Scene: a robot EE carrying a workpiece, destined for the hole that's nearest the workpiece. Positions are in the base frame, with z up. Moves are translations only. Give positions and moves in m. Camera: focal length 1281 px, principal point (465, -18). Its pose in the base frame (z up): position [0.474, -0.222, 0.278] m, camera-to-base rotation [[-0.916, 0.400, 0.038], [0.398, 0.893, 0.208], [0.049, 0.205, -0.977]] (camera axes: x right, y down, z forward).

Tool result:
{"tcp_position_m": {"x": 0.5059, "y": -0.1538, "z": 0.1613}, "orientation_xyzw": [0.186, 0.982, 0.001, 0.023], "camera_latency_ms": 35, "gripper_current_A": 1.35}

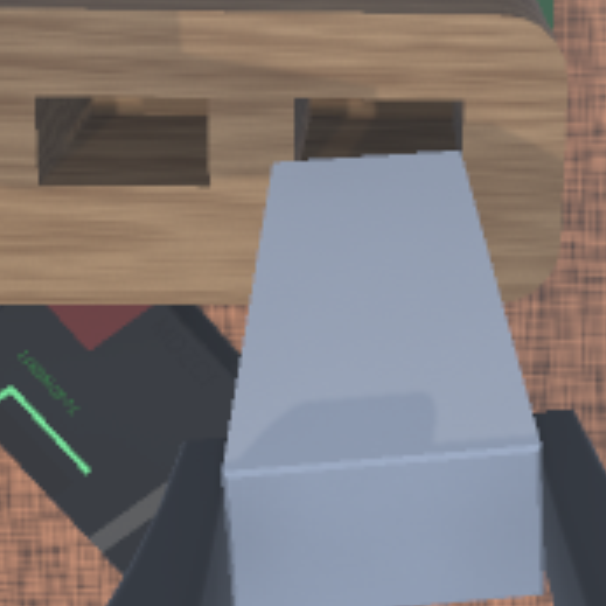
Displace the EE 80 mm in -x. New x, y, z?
{"x": 0.4259, "y": -0.1538, "z": 0.1613}
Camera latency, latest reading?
35 ms
